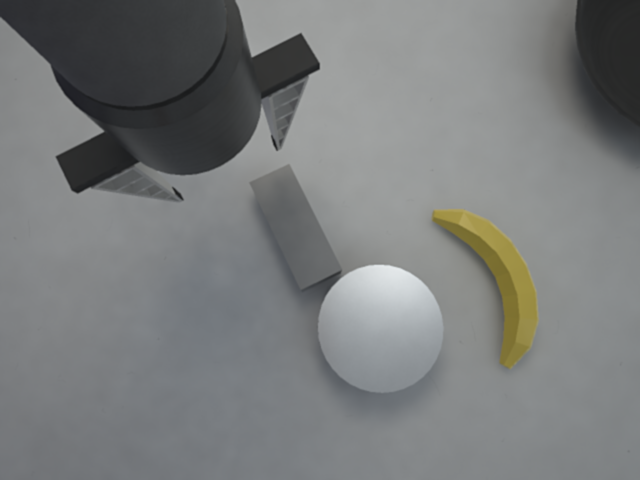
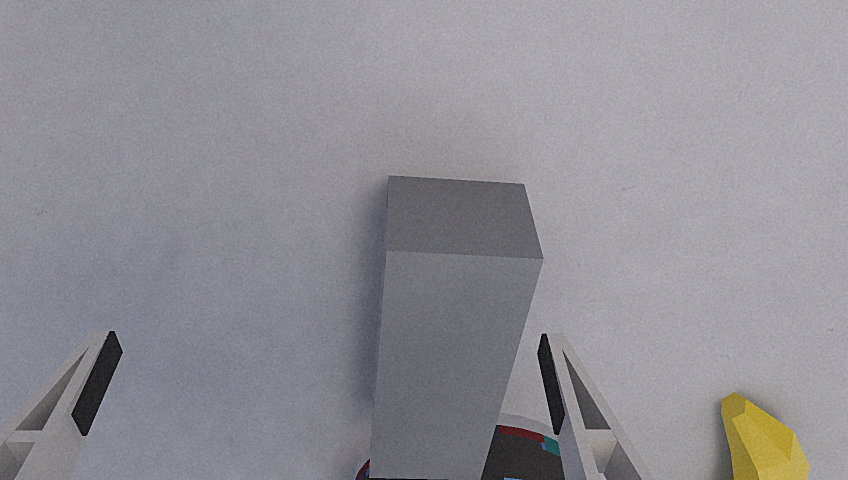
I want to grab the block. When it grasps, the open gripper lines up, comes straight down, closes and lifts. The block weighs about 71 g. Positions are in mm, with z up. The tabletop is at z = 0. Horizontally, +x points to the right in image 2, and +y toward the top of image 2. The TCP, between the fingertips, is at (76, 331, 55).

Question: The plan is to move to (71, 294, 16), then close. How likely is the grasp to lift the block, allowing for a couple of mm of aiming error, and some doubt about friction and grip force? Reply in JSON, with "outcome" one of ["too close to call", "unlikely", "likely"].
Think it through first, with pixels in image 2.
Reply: Open fingertips: (196, 325) and (476, 326)
Their height above the table: 16 mm
Way in: a finger hits the block at (479, 366).
Answer: {"outcome": "unlikely"}
